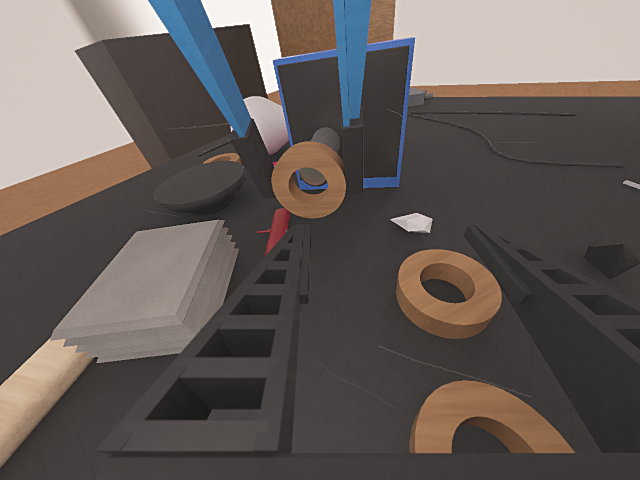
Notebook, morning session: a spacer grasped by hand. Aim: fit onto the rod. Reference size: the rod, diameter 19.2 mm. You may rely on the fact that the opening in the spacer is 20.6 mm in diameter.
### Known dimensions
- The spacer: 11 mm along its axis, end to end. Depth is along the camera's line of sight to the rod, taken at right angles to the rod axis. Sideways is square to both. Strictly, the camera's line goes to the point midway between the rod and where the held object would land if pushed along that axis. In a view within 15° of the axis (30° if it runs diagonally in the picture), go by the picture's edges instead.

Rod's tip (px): x=313, y=172
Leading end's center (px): x=311, y=177
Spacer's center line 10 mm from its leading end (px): x=308, y=185
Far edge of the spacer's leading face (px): x=301, y=204
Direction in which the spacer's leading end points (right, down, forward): [0.13, -0.63, 0.77]
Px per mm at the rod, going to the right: 1.8
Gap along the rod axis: 1.9 mm
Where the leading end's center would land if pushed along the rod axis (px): x=312, y=175
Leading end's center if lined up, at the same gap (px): x=313, y=174

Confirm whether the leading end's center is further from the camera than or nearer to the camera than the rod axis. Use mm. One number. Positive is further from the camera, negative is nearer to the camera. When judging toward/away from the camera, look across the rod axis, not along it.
2.0

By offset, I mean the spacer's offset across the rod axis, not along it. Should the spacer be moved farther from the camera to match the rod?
No

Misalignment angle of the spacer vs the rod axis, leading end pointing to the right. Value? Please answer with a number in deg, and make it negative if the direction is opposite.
-1
